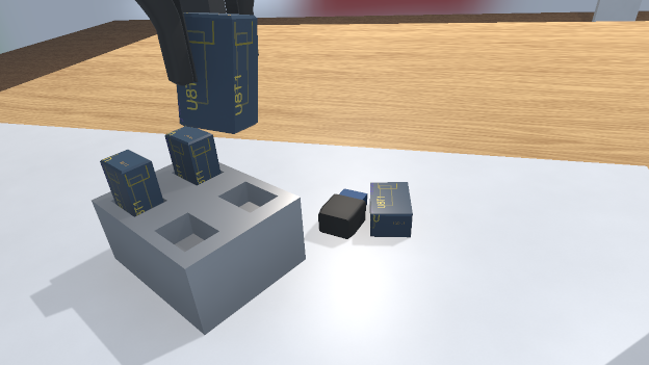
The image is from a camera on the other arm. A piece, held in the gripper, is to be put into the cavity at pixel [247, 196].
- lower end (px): (219, 125)
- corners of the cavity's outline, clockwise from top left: (217, 196), (245, 181), (278, 196), (250, 212)
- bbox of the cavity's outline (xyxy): [217, 181, 278, 212]
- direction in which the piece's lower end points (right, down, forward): [-0.03, 0.89, 0.45]
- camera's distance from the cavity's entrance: 23.1 cm
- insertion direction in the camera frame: [0.09, 0.83, 0.56]
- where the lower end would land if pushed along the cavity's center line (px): (242, 244)
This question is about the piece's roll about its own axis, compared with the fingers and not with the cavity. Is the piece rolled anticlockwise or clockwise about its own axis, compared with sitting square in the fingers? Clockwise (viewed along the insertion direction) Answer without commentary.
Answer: anticlockwise
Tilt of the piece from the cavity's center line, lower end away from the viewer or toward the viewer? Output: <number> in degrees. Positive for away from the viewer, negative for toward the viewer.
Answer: -6
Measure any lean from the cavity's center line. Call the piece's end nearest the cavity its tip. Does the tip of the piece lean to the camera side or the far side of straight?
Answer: It leans to the camera side, by 6°.
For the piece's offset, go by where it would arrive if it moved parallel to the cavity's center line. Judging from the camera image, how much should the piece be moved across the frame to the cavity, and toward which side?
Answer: 6.7 mm toward the right
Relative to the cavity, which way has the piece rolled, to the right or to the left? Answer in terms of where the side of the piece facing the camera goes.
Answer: right
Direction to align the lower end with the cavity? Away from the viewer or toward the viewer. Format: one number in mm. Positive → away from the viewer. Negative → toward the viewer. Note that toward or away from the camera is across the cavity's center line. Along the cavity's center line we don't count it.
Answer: 41.3
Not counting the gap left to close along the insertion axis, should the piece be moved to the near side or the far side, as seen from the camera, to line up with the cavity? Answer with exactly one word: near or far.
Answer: far
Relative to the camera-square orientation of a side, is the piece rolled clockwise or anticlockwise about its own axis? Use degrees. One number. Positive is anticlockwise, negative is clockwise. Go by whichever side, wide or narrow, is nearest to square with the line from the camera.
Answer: -33
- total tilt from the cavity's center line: 10 degrees
